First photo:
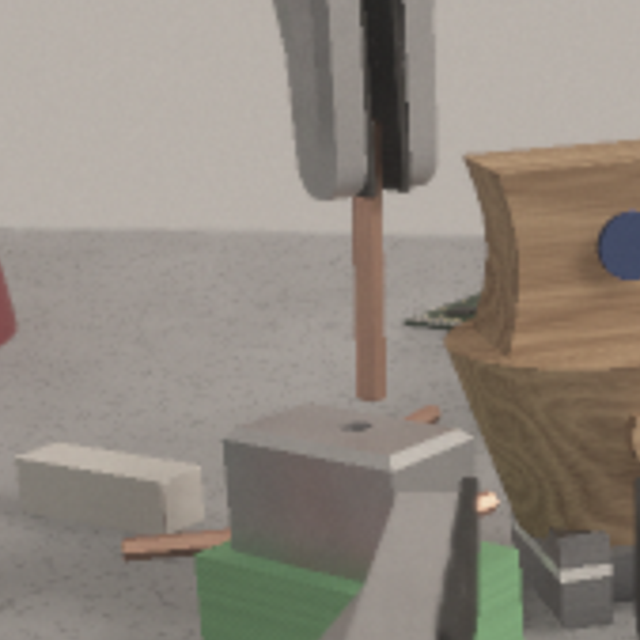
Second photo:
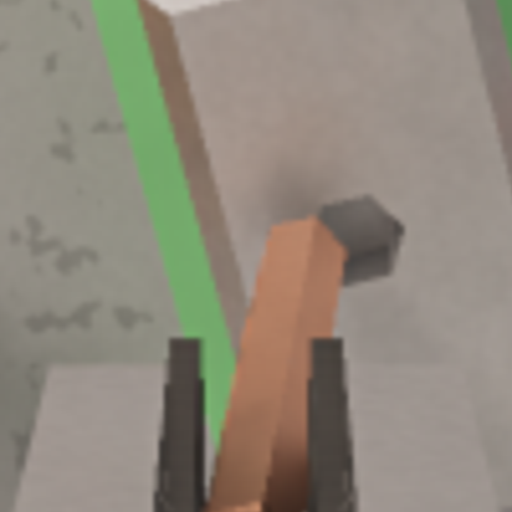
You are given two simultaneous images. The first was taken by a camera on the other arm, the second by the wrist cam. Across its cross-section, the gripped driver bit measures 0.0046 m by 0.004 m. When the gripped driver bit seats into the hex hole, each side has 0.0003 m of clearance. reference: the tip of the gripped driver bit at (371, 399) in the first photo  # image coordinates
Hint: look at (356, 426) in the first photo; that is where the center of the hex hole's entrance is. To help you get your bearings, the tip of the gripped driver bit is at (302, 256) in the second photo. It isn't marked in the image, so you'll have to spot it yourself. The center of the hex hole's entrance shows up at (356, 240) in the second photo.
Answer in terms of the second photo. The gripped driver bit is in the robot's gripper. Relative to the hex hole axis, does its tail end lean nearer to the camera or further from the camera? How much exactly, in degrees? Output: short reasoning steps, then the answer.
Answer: If it were straight, the gripped driver bit would be seen about 16° from end-on
It's seen about 17° from end-on
Its tail end leans 17 - 16 = 1° further from the camera, so its tip points nearer to the camera
So: 1° further
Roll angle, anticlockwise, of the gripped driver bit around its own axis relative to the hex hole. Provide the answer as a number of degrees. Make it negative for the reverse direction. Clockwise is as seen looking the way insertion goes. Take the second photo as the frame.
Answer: -2
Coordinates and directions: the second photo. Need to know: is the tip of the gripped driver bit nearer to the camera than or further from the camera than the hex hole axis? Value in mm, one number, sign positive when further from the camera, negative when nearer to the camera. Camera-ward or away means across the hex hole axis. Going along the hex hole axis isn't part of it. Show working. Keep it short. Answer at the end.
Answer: The second photo: tip at (302, 256), hex hole at (356, 240)
The first photo: tip at (371, 399), hex hole at (356, 426)
Let g be the gap along the axis, d the offset away from the second photo's camera, and s the offset to the right in the second photo
s ≈ -2.9 mm
In the second photo it looks 0.5 mm out along the axis: 0.27 g + 0.96 d + 0.03 s = 0.5
In the first photo it looks 3.9 mm out along the axis: 0.96 g + 0.22 d - 0.16 s = 3.9
Solving: g = 3.7 mm, d = -0.4 mm
So: -0.4
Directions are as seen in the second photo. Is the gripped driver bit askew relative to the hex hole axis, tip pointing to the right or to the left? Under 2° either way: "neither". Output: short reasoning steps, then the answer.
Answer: Tip at (302, 256)
30 mm back along its center line: (264, 459)
If it were straight, that would be at (311, 445)
The difference has a component of 48.2 px to the left
At about 23.04 px/mm, that's 48.2 / 23.04 = 2.1 mm
Its tail end leans asin(2.1 / 30) = 4° that way, so its tip points to the right
So: Right
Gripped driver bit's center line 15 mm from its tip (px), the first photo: (369, 299)
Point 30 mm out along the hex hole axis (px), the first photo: (341, 227)
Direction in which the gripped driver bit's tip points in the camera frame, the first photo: [0.01, 0.99, 0.16]
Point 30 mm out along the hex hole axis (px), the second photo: (375, 422)
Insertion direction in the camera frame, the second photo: [0.00, -0.20, 0.98]
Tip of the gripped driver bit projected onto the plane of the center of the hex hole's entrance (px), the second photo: (301, 237)
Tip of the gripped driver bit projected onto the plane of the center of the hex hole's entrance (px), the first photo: (373, 423)
